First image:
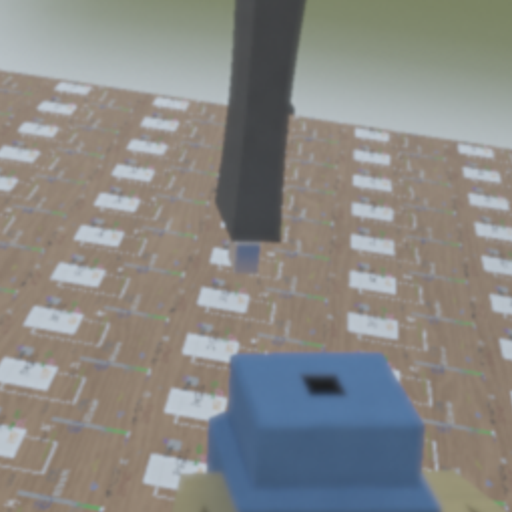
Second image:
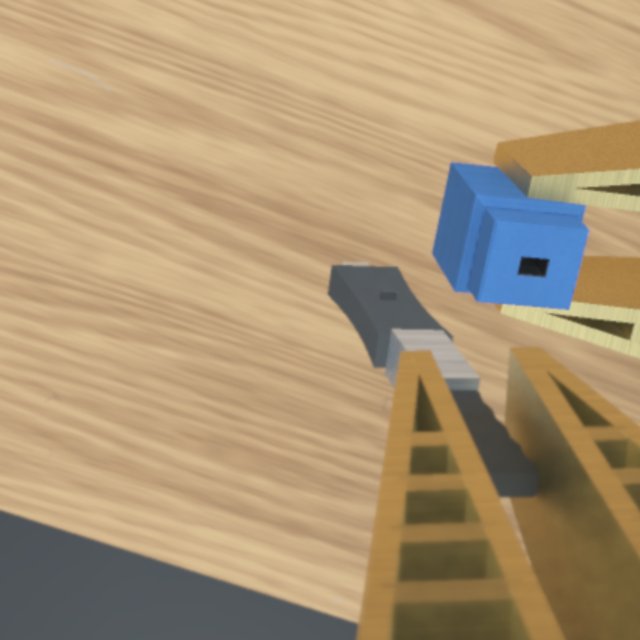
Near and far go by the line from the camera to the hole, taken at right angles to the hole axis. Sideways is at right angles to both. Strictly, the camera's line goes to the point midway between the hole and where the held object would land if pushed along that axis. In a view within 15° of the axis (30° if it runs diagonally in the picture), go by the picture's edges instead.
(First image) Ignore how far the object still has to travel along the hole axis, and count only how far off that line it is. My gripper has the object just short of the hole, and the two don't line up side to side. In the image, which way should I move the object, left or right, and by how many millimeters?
Right, 8 mm
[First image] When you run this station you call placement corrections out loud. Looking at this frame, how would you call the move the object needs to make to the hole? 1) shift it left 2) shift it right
2
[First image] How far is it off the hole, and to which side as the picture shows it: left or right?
8 mm to the left
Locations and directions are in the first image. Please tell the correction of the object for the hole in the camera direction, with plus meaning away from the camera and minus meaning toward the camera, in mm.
-27 mm
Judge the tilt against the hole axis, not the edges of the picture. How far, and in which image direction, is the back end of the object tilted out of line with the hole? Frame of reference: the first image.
3.1° to the right
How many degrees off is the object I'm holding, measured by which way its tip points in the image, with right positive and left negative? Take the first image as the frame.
-3.1°
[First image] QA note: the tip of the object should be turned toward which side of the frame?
Right
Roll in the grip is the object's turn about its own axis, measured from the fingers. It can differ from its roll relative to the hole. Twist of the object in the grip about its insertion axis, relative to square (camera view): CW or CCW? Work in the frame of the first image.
CW
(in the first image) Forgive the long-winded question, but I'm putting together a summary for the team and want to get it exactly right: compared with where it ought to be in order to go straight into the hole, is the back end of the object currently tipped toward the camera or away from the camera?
Toward
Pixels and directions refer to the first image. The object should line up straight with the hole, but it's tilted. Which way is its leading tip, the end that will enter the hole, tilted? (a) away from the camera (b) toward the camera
a
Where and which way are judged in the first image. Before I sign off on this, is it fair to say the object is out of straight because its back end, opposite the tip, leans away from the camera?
No
